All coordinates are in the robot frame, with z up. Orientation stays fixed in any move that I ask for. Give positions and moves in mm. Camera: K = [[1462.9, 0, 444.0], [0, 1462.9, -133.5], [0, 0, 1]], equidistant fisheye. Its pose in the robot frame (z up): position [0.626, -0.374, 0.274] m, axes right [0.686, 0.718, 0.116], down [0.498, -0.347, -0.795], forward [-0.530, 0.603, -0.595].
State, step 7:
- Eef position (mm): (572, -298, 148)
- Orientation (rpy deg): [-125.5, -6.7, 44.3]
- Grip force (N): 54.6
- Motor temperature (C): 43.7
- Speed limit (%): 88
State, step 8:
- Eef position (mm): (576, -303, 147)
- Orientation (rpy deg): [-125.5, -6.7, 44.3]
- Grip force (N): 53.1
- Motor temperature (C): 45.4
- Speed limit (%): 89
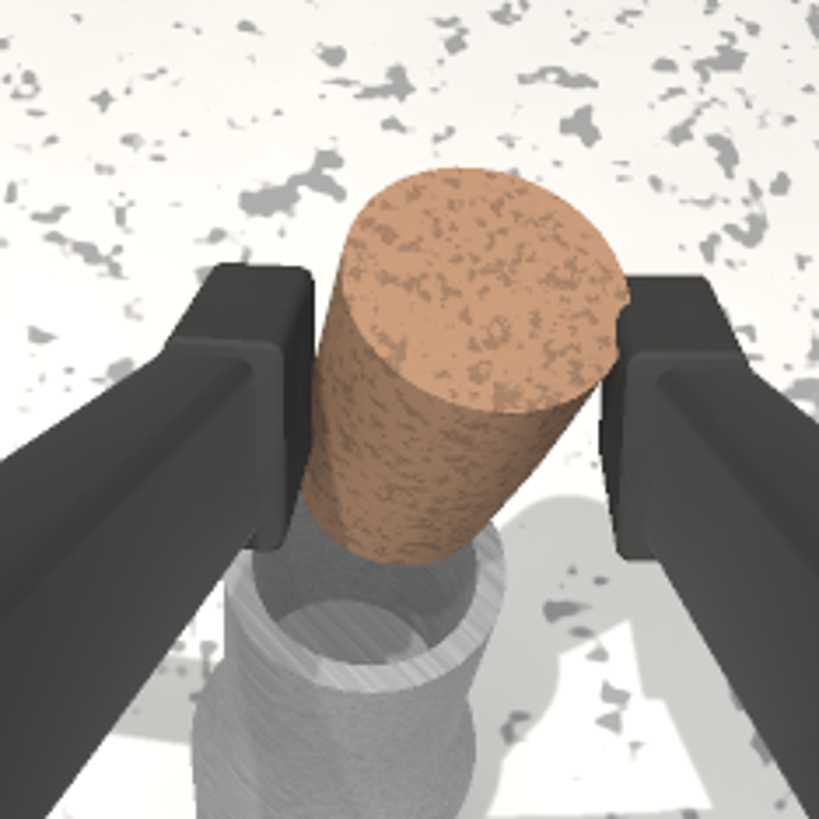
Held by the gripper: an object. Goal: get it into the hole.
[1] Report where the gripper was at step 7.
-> (572, -298, 148)
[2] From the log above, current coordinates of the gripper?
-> (576, -303, 147)
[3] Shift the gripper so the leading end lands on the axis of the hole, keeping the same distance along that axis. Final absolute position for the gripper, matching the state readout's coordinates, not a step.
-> (579, -309, 147)
